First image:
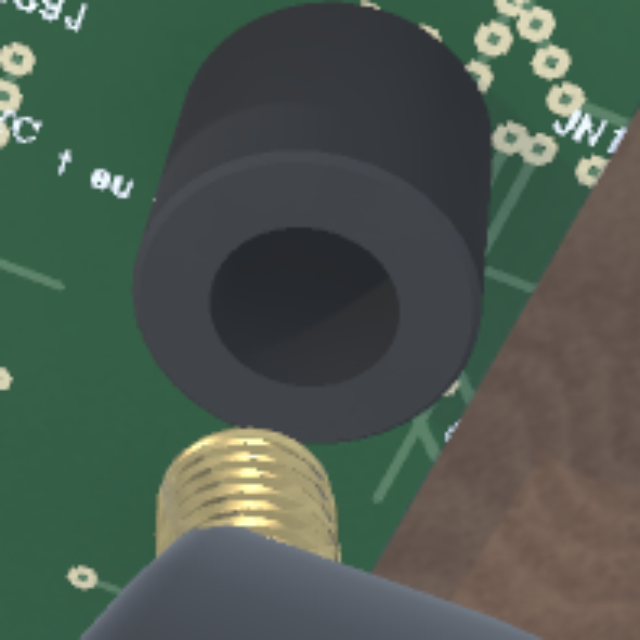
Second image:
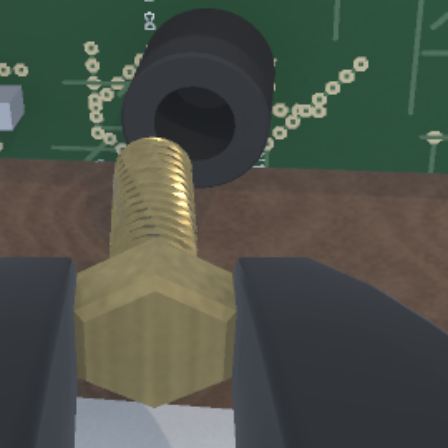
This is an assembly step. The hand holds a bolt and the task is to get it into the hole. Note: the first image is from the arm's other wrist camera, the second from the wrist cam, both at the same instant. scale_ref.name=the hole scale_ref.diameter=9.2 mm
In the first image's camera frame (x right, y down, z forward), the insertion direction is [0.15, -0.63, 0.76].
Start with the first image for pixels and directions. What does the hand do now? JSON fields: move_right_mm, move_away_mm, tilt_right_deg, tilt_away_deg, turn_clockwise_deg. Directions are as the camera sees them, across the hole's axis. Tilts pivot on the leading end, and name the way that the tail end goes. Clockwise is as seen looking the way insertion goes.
{"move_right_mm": 1.0, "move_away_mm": -2.8, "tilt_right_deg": -7, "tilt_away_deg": 8, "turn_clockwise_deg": 0}
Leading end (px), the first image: (245, 499)
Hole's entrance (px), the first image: (304, 309)
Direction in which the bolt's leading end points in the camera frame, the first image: [0.00, -0.54, 0.84]
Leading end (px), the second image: (152, 168)
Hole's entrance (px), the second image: (194, 124)
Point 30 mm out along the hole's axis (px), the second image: (153, 277)
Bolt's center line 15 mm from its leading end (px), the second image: (153, 262)
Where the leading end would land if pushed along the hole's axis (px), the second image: (168, 120)
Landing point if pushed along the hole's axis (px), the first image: (275, 352)

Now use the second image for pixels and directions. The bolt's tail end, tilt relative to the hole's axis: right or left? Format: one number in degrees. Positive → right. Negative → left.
10

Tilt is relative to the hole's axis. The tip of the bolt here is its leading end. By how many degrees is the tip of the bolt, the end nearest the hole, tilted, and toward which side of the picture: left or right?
10° to the left
